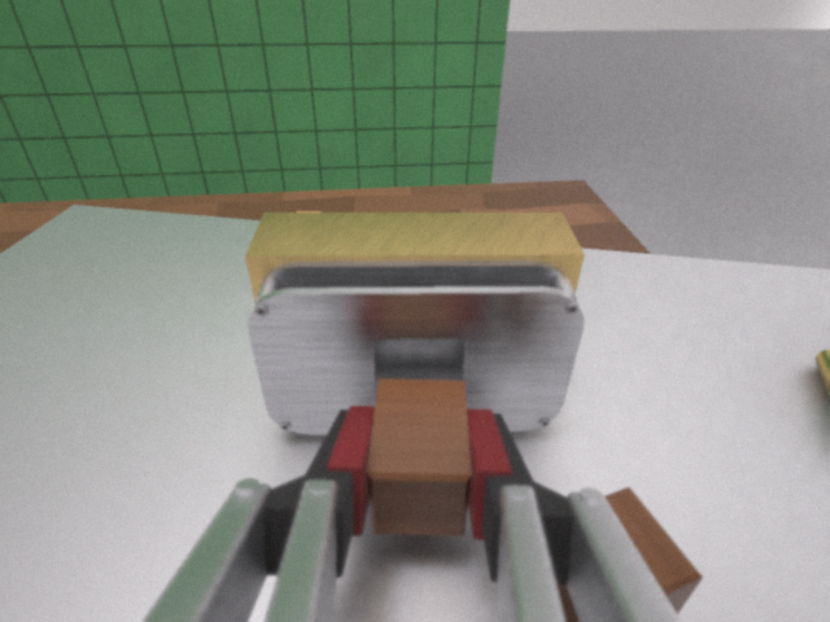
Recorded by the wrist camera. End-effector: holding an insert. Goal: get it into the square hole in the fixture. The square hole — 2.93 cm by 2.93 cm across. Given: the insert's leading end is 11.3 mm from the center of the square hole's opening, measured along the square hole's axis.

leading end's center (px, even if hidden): (420, 407)
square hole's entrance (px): (419, 373)
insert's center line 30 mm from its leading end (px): (418, 488)
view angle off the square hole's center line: 44°
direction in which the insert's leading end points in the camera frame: [0.02, -0.57, 0.82]
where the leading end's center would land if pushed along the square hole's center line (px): (419, 381)
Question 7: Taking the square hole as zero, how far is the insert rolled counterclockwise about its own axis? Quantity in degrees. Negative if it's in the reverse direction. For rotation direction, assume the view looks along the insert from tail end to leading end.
0
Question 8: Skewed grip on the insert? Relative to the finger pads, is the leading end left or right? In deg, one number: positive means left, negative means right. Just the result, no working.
0
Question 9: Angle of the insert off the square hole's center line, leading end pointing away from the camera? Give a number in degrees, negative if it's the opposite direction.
2
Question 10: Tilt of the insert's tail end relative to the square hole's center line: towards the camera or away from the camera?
towards
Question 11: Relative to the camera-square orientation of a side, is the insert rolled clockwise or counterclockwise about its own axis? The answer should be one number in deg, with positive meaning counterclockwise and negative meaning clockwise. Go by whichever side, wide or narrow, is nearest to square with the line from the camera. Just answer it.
0
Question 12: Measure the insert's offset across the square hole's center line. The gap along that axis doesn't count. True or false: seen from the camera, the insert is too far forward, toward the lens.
False
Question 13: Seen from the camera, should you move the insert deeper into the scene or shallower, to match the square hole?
Shallower
